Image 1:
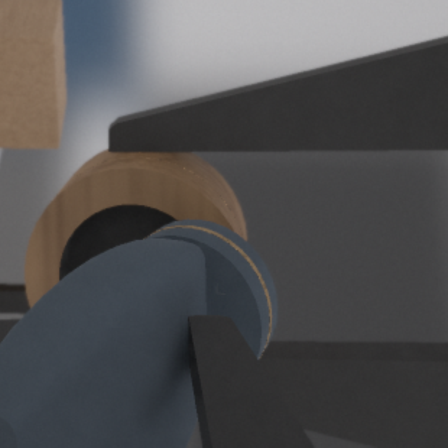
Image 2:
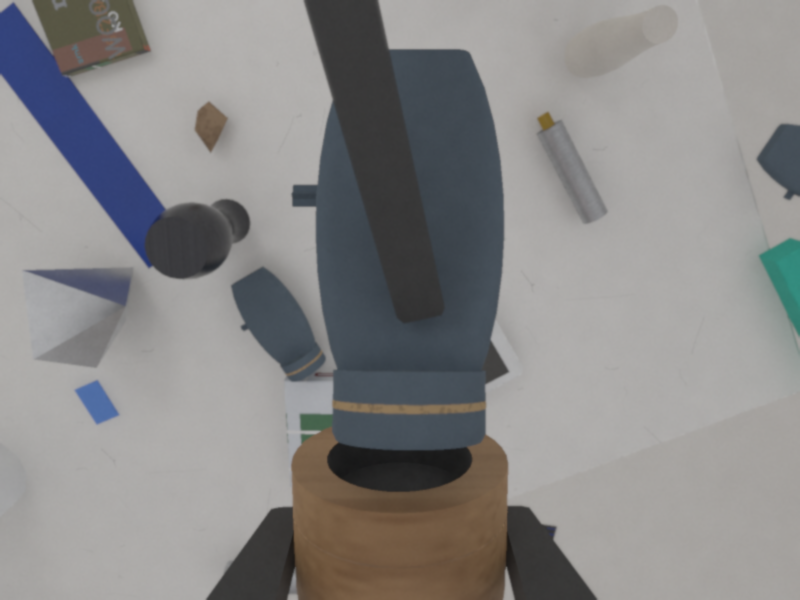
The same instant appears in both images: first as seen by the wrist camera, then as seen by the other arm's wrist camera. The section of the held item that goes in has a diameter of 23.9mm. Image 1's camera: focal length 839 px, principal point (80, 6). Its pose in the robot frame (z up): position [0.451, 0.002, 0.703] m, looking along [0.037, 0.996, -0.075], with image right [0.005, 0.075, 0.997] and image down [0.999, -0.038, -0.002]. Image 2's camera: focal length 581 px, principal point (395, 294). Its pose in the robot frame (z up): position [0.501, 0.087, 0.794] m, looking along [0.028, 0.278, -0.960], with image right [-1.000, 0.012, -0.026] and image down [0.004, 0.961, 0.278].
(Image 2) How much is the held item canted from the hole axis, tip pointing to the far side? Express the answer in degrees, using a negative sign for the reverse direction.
-16

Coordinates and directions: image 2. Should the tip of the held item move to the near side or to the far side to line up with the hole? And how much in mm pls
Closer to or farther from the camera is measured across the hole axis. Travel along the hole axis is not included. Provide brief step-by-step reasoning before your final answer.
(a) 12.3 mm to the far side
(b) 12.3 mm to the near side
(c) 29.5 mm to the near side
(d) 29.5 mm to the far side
Image 2: tip at (408, 438), hole at (399, 455)
Image 1: tip at (203, 293), hole at (133, 279)
Let g be the gap along the axis, d the offset away from image 2's camera, and s the offset to the right in image 2
s ≈ 1.6 mm
In image 2 it looks 2.5 mm out along the axis: 0.9 g + 0.43 d = 2.5
In image 1 it looks 11.0 mm across the axis (right is positive): -0.94 d - 0.33 s = 11.0
Solving: g = 8.6 mm, d = -12.3 mm
Answer: a

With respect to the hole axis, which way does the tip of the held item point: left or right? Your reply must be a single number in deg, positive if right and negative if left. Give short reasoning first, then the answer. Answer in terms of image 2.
Tip at (408, 438)
50 mm back along its center line: (409, 130)
If it were straight, that would be at (407, 105)
The difference has a component of 3.8 px right
At about 6.52 px/mm, that's 3.8 / 6.52 = 0.6 mm
Its back end leans asin(0.6 / 50) = 1° that way, so its tip points left
Answer: -1
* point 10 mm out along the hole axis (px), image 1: (126, 302)
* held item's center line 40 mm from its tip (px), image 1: (92, 409)
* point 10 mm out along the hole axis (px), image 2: (399, 402)
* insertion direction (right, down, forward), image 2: [0.01, 0.99, 0.17]
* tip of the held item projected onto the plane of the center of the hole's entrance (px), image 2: (409, 489)
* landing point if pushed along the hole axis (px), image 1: (205, 274)

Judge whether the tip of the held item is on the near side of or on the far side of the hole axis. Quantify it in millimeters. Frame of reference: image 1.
near side, 4.3 mm

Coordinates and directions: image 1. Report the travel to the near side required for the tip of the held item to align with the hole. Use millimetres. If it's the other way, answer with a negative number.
-4.3

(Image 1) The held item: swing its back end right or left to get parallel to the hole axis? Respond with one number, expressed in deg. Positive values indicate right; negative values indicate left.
16

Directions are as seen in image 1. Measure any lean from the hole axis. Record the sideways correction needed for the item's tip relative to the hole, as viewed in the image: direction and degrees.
Left, 16°
